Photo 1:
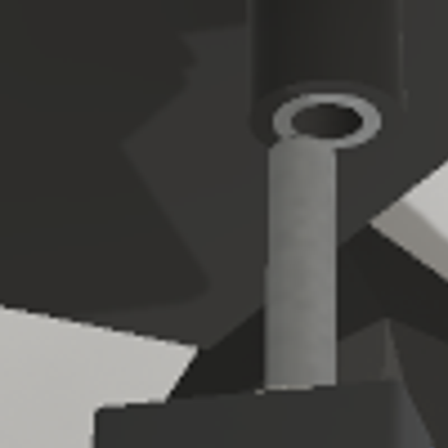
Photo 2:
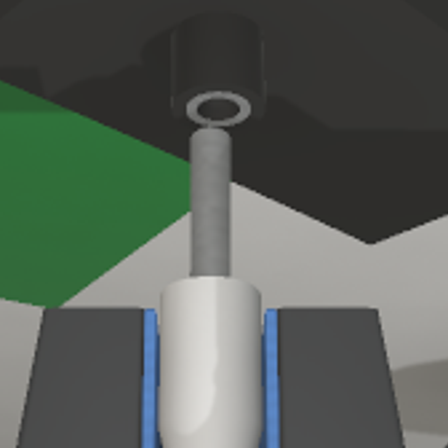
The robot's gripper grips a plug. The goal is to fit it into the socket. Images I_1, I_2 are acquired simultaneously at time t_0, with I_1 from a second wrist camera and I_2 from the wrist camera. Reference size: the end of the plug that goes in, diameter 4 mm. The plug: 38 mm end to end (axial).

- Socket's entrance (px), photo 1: [326, 121]
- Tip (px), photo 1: [301, 145]
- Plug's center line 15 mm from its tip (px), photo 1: [301, 370]
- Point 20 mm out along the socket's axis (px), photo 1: [331, 422]
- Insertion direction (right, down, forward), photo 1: [-0.01, -0.95, 0.31]
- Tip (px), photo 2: [210, 132]
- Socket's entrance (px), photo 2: [218, 109]
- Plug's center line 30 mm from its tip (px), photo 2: [210, 417]
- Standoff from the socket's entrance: 2.0 mm
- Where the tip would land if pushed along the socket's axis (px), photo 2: [210, 116]
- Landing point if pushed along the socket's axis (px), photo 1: [301, 117]
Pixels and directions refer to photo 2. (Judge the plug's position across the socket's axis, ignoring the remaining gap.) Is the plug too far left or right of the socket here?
left
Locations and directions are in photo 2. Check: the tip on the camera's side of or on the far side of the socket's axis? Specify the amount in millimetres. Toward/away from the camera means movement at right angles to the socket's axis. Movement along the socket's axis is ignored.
Far side, 1.4 mm
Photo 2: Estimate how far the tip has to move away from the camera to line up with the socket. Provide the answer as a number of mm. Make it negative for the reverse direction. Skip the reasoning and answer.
-1.4
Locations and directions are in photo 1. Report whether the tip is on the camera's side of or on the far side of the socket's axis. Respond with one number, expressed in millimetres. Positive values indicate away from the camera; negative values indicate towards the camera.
-0.5
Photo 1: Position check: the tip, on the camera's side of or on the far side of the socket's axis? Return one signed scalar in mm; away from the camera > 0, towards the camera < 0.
-0.5
